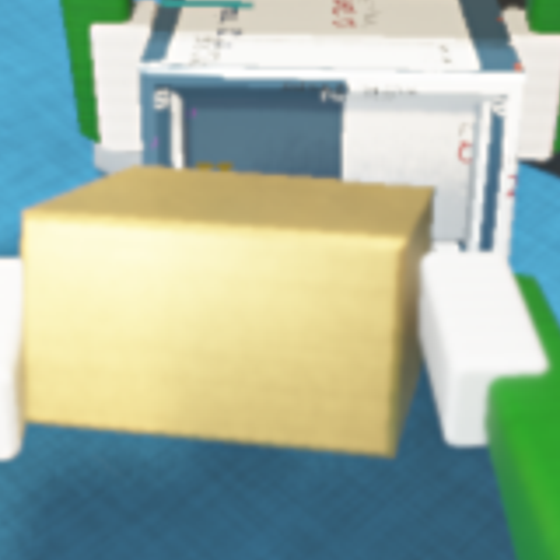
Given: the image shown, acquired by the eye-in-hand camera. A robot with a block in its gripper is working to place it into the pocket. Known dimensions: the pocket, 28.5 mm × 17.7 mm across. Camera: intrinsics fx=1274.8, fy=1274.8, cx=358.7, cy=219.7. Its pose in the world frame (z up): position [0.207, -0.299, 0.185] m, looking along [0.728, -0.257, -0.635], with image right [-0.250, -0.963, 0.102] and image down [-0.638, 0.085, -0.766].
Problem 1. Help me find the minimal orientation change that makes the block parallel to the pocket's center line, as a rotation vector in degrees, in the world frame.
[-2, -17, 11]

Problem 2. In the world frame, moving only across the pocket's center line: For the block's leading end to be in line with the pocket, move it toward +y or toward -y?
-y

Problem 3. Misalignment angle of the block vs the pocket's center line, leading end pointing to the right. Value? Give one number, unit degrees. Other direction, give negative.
10

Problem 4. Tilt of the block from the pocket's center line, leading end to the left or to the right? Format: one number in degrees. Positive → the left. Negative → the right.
-10

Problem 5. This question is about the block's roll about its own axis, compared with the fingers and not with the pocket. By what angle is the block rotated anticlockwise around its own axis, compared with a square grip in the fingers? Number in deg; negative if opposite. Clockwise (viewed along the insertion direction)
-3

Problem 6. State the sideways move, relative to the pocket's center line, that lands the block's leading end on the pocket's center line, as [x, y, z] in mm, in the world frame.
[-1.4, -4.2, -1.6]

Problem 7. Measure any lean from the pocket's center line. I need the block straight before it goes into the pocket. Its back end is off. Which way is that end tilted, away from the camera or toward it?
Toward the camera.

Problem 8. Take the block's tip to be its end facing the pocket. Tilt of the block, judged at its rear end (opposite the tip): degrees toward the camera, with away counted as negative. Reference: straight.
18°

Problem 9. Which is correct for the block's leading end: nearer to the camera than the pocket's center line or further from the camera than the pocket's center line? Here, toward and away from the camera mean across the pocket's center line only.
nearer

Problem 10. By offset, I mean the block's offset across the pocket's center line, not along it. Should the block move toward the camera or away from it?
away

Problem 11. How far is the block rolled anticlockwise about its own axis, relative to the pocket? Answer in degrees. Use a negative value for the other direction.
0
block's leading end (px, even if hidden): (280, 259)
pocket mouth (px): (329, 194)
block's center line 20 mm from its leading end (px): (223, 317)
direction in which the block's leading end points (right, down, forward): [0.13, -0.17, 0.98]
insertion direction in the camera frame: [-0.03, -0.46, 0.89]
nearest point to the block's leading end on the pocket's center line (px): (331, 280)
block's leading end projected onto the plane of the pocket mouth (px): (284, 175)
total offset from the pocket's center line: 4.7 mm
